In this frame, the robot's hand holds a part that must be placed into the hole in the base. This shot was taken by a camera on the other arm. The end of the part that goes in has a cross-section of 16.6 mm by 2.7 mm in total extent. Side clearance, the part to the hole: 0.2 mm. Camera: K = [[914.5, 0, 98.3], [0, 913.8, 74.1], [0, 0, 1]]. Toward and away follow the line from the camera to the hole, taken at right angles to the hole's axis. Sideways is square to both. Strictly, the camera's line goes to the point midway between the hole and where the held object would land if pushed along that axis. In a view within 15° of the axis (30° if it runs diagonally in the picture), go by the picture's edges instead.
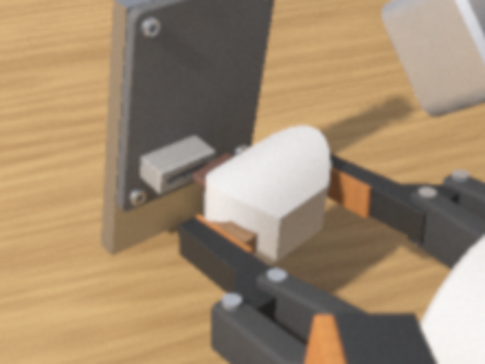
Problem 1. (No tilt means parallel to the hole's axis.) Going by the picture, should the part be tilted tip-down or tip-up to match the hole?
tip-up
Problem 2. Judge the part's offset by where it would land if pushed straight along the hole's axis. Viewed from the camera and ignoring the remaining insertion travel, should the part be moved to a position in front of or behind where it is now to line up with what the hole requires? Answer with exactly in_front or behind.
in_front
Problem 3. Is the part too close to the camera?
No.
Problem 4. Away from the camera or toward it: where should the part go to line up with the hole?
Toward it
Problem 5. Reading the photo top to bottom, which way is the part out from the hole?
Toward the top
